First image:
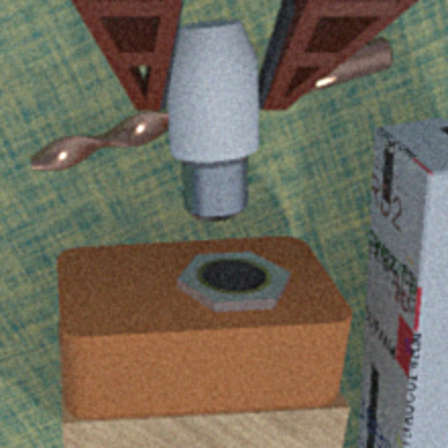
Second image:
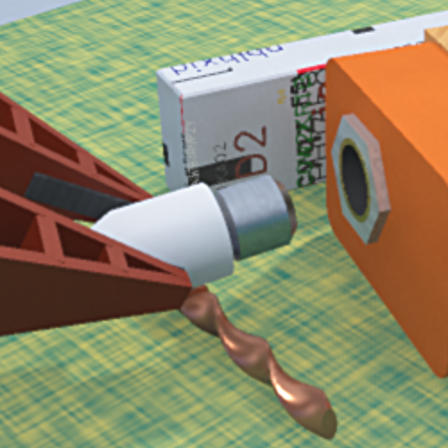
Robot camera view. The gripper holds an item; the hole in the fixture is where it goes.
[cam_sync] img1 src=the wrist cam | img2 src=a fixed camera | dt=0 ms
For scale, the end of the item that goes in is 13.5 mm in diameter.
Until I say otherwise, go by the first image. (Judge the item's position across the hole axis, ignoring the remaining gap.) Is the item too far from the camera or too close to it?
Too close to the camera, by 1.2 mm.
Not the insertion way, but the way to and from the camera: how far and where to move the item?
1.2 mm farther from the camera
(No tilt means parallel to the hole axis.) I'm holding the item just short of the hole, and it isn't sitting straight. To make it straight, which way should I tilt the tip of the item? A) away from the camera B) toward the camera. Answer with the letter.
A
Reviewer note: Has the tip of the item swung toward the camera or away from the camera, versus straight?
The tip has swung 4.2° toward the camera.
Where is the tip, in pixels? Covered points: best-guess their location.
(215, 213)
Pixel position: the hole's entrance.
(233, 275)
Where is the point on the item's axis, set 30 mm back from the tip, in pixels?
(211, 68)
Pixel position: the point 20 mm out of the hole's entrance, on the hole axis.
(240, 191)
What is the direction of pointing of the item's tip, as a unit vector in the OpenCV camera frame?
[0.12, 0.89, 0.44]
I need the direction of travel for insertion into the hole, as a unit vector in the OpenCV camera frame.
[0.05, 0.85, 0.52]
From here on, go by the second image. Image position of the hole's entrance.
(354, 180)
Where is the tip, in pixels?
(286, 206)
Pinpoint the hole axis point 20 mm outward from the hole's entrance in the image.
(254, 199)
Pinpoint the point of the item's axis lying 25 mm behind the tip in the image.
(158, 247)
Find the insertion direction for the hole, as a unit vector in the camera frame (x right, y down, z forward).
[0.93, -0.20, 0.30]
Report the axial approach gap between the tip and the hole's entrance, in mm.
15.3 mm
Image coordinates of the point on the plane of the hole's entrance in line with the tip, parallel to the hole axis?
(363, 192)
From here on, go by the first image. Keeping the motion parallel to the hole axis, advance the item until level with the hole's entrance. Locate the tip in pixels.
(211, 277)
